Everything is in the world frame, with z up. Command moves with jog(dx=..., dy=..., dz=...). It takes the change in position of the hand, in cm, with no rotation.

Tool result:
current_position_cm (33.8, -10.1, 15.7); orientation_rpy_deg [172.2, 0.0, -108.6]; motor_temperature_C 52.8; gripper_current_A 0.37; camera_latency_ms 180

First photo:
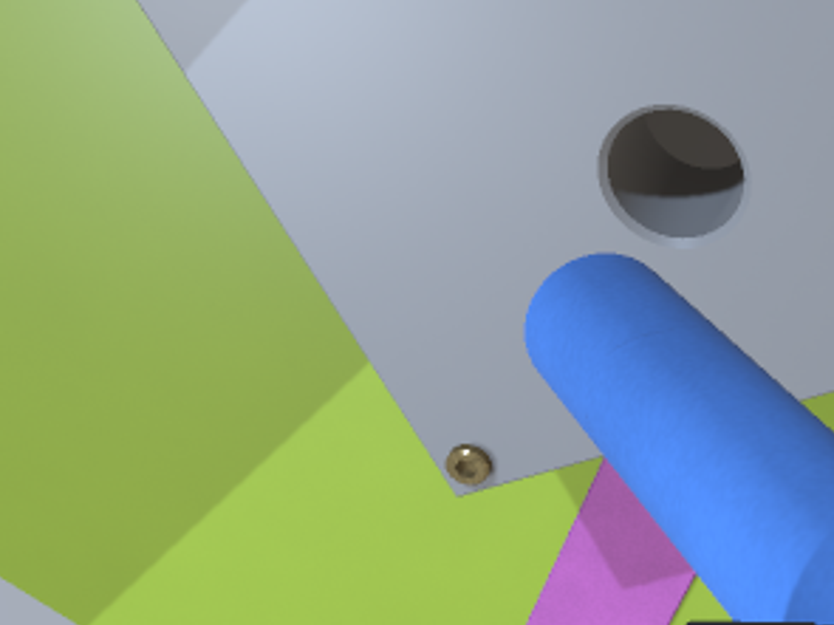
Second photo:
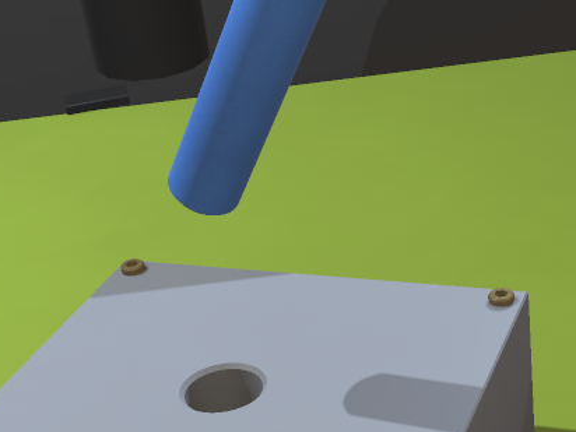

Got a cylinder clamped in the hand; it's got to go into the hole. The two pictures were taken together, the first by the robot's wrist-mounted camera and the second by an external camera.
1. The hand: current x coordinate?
33.8 cm
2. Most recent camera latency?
180 ms
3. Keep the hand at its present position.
jog(dx=0.0, dy=0.0, dz=0.0)
